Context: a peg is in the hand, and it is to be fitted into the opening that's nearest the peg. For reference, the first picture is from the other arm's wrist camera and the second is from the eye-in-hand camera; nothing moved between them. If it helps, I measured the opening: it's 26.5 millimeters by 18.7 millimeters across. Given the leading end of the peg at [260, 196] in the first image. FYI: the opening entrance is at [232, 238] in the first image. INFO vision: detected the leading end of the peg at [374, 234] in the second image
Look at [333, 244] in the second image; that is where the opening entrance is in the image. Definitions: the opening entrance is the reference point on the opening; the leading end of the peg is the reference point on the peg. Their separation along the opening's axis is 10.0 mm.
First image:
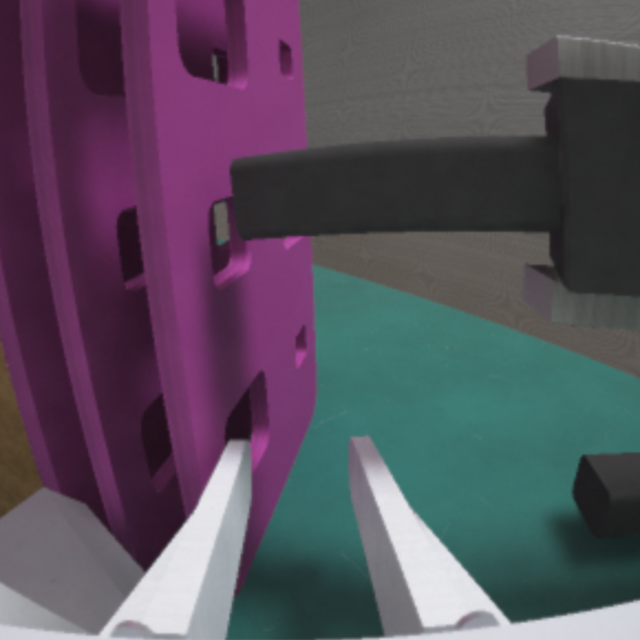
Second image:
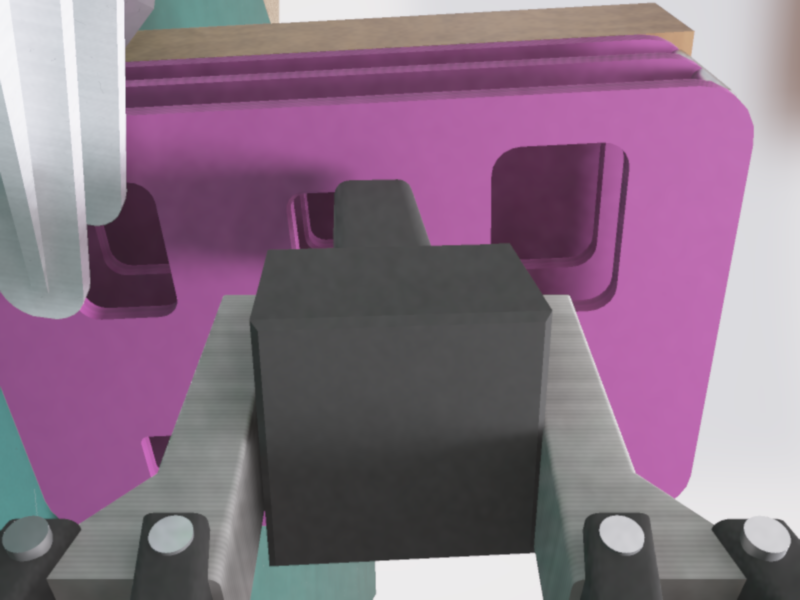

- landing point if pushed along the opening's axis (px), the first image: [217, 199]
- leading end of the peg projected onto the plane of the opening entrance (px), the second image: [375, 215]
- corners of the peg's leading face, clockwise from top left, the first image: [227, 158], [279, 158], [287, 228], [238, 242]
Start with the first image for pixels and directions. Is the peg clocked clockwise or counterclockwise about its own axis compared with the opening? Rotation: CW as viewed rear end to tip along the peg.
clockwise
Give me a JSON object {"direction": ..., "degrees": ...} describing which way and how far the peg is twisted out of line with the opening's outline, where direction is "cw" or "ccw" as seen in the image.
{"direction": "cw", "degrees": 3}
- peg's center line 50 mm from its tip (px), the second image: [386, 322]
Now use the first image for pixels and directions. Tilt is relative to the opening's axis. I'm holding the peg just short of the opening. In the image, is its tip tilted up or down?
Down
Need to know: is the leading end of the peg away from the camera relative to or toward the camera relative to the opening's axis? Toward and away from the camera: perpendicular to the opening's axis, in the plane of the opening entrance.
toward
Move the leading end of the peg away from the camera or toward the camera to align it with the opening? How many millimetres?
away, 8.5 mm
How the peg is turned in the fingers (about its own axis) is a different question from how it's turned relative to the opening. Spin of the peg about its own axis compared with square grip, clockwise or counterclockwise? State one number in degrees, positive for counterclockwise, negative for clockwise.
0
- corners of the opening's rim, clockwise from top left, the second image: [288, 195], [368, 191], [375, 289], [301, 292]
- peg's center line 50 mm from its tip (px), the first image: [495, 183]
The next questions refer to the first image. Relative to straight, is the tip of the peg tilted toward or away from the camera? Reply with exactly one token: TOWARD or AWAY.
AWAY
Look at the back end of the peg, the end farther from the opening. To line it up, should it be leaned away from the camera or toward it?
Away
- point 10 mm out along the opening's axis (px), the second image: [330, 264]
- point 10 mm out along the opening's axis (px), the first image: [271, 237]
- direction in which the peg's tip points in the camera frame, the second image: [-0.07, -0.37, 0.93]
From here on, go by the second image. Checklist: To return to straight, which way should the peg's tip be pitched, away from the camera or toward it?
The tip should be pitched 10° toward the camera.
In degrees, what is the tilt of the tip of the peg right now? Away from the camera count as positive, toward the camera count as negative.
+10°
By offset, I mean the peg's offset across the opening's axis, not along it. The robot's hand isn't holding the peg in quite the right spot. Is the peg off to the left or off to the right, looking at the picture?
It's off to the right.
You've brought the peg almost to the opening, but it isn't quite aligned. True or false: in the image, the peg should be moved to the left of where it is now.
True
